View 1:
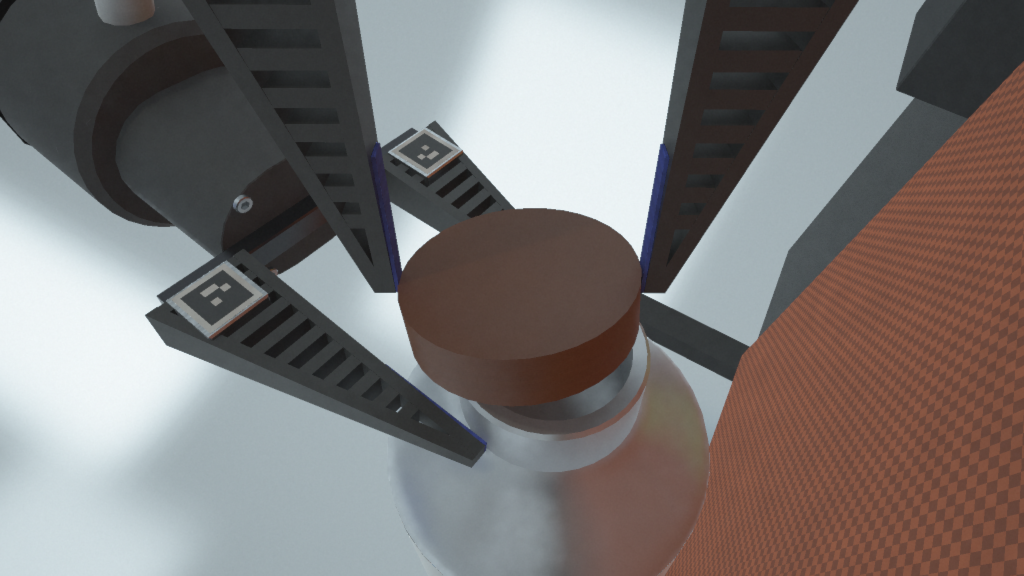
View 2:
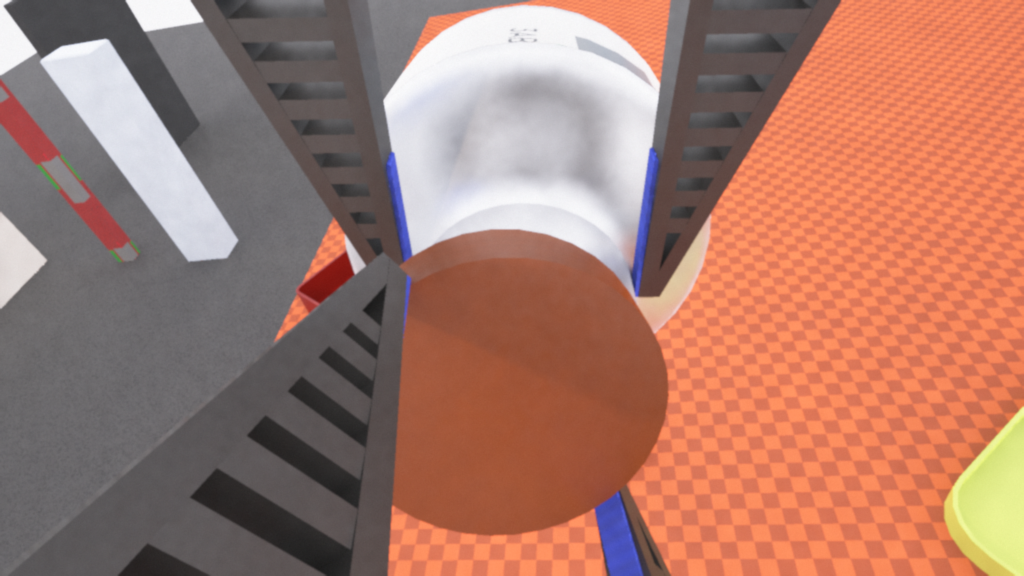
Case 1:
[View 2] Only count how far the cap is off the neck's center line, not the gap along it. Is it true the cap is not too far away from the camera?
Yes

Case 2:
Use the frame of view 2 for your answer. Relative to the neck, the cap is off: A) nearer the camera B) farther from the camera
A

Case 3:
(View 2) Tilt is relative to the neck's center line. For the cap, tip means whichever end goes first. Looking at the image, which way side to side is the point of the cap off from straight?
Left

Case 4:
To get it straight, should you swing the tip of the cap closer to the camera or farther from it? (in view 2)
closer

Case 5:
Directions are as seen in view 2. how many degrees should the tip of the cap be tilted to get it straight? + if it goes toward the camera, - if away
+10.9°

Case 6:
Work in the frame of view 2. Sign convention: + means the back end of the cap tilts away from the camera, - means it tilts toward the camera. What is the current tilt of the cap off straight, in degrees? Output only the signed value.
-10.9

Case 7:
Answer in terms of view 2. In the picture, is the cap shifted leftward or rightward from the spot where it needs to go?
It's shifted leftward.

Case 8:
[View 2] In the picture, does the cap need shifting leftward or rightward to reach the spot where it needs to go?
It needs shifting rightward.

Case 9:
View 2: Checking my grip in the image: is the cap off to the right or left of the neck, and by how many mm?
Left, 3.6 mm
